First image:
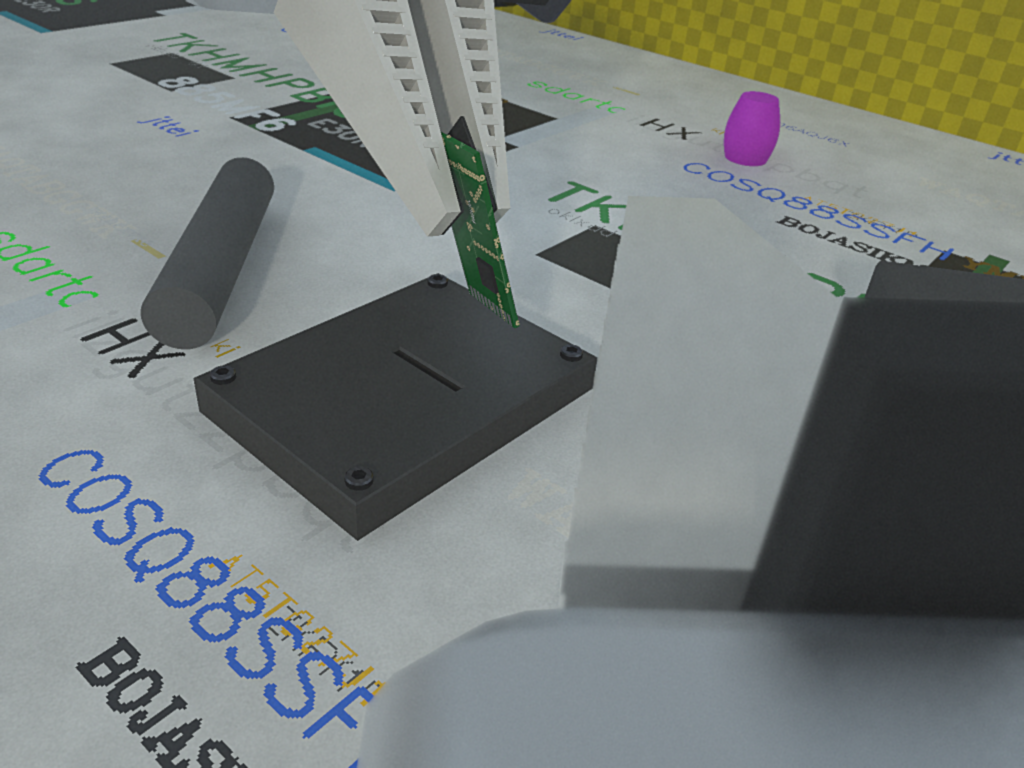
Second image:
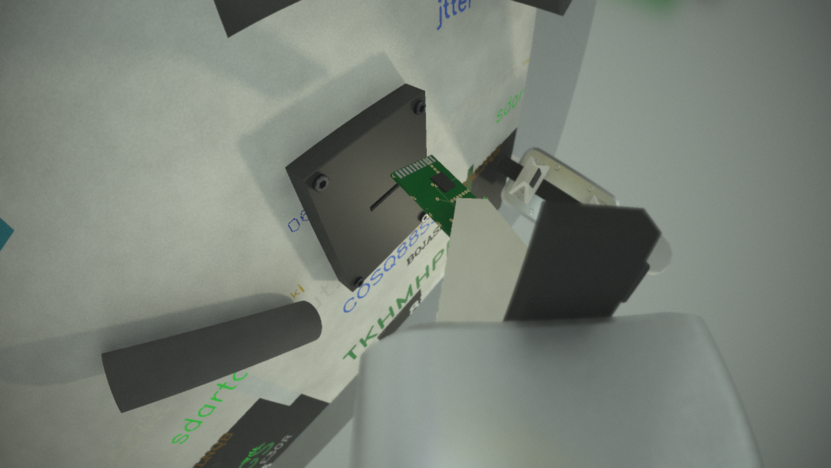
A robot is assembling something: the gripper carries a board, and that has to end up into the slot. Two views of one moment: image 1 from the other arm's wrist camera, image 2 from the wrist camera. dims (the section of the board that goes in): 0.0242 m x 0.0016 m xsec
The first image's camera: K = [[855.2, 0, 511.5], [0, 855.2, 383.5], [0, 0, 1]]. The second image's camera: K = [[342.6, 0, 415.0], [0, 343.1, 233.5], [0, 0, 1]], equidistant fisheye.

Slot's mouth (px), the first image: (426, 368)
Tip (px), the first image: (493, 309)
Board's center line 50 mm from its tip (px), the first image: (452, 145)
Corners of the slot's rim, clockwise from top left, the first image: (392, 350), (399, 347), (462, 386), (455, 389)
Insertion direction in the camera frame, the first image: [-0.07, 0.81, 0.58]
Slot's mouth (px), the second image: (389, 192)
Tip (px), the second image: (411, 164)
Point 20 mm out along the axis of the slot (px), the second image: (423, 212)
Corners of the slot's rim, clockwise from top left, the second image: (370, 207), (407, 175), (407, 178), (371, 210)
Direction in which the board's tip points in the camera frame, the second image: [-0.67, -0.71, 0.23]
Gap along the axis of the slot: 1.17 cm
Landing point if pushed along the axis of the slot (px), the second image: (390, 153)
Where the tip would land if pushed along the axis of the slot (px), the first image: (491, 344)
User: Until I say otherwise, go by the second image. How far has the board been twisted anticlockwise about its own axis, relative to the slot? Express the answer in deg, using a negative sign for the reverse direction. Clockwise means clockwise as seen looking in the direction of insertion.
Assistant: -15
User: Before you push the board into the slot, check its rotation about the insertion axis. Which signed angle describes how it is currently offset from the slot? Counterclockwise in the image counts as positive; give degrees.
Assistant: -15°
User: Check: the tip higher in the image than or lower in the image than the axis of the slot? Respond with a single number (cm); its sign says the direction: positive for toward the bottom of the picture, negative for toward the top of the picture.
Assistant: -1.53
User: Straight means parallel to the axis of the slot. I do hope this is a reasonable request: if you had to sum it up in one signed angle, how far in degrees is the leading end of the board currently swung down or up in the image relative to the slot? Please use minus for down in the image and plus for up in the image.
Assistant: +14°
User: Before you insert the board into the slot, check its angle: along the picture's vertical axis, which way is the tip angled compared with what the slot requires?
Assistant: Up
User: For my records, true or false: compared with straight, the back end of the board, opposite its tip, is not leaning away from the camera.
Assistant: False
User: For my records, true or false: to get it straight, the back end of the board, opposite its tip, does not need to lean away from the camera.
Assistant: True
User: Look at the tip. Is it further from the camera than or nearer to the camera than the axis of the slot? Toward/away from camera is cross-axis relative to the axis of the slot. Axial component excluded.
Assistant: Nearer
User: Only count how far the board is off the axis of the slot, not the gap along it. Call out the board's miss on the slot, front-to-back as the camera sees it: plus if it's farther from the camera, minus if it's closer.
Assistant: -16.2 mm
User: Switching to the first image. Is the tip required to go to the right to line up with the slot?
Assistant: No
